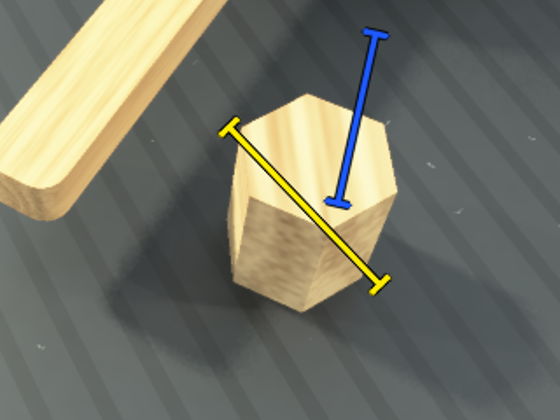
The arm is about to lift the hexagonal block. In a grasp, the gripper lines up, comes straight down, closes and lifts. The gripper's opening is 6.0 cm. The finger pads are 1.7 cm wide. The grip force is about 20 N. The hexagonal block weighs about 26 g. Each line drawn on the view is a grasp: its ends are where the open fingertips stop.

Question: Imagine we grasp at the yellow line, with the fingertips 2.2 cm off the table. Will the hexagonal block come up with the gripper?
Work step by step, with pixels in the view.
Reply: Open fingertips: [229, 127] and [379, 284]
Way in: clear.
The fingers overlap it by 1.8 cm from their tips.
Width at the pads: 3.5 cm
Once gripped, the pads press on it head-on.
Weight: about 26 g
Center of mass: [304, 206], 0.1 cm horizontally from the middle of where it's gripped
The pads can hold that.
Answer: Yes
